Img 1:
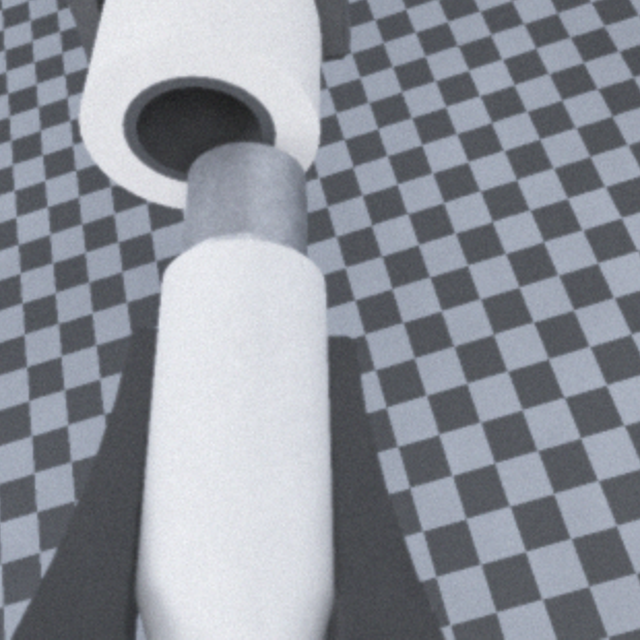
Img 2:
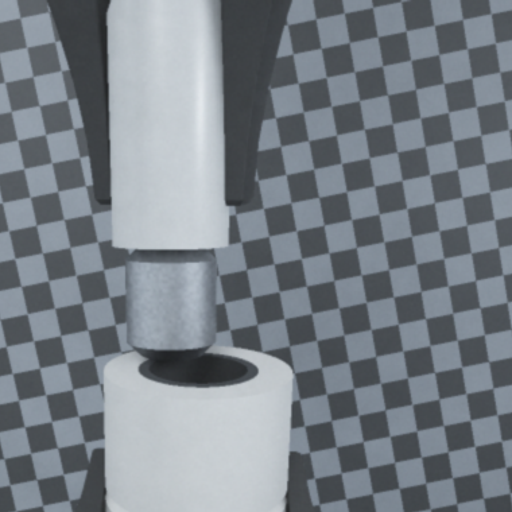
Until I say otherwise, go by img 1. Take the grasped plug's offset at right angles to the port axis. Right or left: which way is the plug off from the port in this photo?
It's off to the right.
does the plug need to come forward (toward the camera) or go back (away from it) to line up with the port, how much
forward, 3.9 mm
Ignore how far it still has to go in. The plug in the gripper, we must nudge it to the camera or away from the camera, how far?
To the camera, 3.9 mm.
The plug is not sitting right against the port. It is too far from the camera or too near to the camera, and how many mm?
Too far from the camera, by 3.9 mm.
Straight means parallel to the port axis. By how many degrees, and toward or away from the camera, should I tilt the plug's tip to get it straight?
2.8 degrees, away from the camera.
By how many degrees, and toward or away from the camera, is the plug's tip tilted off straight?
2.8 degrees, toward the camera.
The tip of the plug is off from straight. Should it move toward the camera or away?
away
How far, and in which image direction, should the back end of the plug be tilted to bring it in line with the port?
2.1° to the left
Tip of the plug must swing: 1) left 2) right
2
